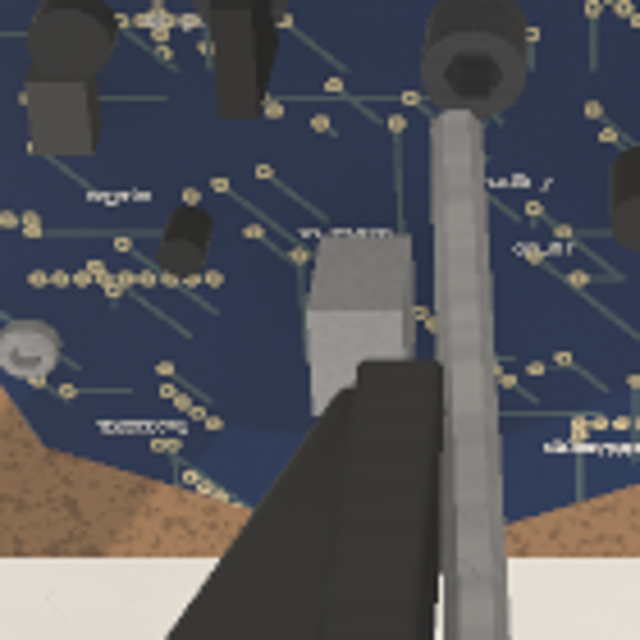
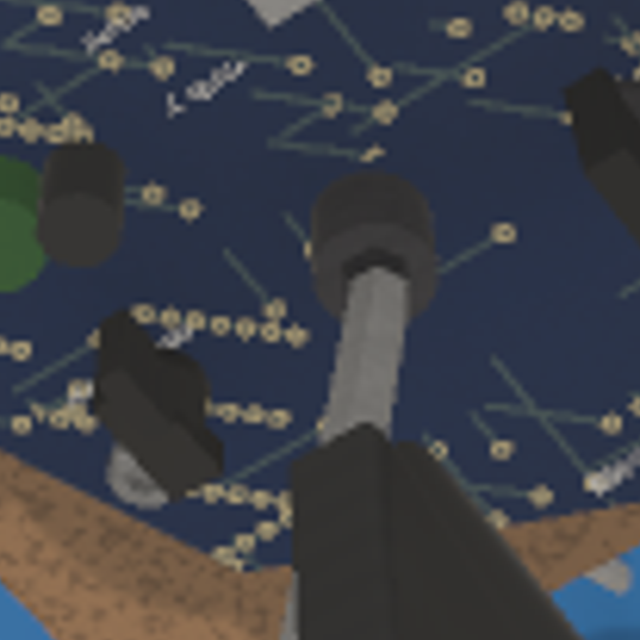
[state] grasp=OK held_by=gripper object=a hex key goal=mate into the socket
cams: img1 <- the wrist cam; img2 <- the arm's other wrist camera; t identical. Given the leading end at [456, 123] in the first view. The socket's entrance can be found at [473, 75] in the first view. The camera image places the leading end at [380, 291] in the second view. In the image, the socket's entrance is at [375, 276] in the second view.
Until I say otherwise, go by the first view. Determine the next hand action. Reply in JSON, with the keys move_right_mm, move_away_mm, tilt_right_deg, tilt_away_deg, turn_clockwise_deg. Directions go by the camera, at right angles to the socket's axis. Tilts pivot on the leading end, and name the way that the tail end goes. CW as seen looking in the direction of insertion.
{"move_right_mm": 0.9, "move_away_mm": -1.5, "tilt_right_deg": -6, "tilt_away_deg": -8, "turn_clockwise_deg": 0}
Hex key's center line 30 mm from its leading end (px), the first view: [472, 522]
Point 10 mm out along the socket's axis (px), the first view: [464, 167]
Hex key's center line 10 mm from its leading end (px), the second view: [362, 395]
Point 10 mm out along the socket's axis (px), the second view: [386, 388]
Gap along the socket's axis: 3.7 mm
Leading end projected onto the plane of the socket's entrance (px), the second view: [376, 252]
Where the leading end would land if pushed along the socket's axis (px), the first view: [459, 91]

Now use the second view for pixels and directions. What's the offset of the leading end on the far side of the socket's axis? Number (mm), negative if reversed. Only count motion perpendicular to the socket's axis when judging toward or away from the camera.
-1.7

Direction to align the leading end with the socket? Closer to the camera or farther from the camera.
Farther

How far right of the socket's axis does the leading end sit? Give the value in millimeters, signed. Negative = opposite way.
0.2
